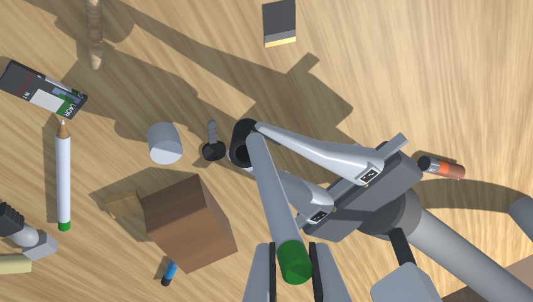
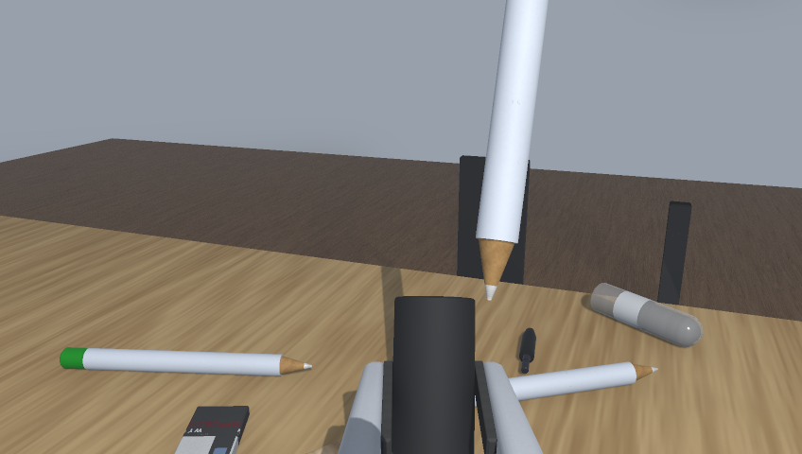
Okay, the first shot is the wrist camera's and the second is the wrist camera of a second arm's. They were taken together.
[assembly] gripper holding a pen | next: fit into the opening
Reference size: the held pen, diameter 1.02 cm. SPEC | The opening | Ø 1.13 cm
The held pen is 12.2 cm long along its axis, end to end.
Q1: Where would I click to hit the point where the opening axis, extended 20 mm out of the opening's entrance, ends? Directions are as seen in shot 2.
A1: (436, 212)
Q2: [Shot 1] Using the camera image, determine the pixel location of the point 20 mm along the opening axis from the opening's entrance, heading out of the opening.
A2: (242, 169)
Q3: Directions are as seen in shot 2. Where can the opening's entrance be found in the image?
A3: (434, 298)
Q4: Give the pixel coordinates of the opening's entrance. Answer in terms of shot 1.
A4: (244, 154)
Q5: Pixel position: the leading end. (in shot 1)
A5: (251, 131)
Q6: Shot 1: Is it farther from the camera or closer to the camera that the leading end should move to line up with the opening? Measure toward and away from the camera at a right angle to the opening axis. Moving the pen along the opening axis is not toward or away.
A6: farther
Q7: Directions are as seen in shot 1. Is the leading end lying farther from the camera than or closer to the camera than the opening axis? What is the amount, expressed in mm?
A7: closer, 14.9 mm
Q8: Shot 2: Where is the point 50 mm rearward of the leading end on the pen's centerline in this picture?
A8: (515, 95)
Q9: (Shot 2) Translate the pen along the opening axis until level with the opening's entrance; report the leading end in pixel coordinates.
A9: (489, 301)
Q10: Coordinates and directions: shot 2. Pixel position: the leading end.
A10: (489, 300)
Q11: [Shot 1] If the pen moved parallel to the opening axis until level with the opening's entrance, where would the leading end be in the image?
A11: (251, 131)
